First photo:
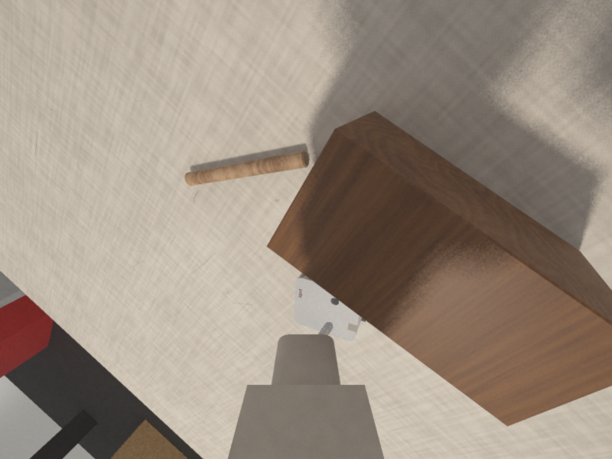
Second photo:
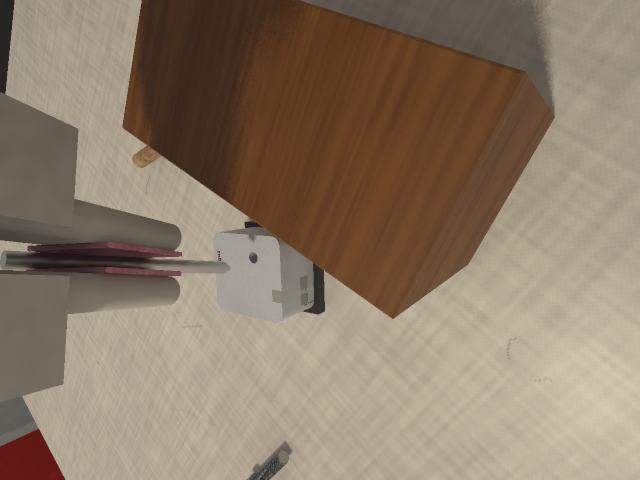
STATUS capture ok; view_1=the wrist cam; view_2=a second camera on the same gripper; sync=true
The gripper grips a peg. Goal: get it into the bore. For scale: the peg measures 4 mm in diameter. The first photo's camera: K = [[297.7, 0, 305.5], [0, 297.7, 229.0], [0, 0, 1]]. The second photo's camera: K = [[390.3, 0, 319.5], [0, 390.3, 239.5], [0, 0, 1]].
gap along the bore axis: 14.1 mm
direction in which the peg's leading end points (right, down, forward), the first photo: [0.40, -0.20, 0.89]
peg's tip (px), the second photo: [229, 268]
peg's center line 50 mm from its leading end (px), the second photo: [61, 261]
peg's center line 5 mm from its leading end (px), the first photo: [327, 328]
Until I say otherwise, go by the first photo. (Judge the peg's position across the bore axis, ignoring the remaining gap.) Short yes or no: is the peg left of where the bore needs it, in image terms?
No
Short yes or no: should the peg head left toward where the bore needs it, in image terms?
Yes
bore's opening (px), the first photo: [334, 301]
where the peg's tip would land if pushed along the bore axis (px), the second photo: [258, 260]
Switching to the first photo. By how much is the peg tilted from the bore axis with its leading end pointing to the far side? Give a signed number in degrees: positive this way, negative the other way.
+12
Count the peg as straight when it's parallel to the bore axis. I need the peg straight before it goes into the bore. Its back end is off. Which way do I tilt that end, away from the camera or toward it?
Away from the camera.
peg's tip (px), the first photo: [330, 323]
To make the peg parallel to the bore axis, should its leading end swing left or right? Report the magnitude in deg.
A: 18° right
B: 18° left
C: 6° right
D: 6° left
D
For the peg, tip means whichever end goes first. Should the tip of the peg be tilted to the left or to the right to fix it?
The tip should be tilted to the left.
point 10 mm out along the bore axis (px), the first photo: [328, 314]
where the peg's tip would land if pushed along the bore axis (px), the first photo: [339, 304]
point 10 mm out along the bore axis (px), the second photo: [233, 262]
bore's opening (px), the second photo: [253, 257]
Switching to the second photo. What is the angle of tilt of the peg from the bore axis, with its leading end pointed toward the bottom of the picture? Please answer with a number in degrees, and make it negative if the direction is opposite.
+13
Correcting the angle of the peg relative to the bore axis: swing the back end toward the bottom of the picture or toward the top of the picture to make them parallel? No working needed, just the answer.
down
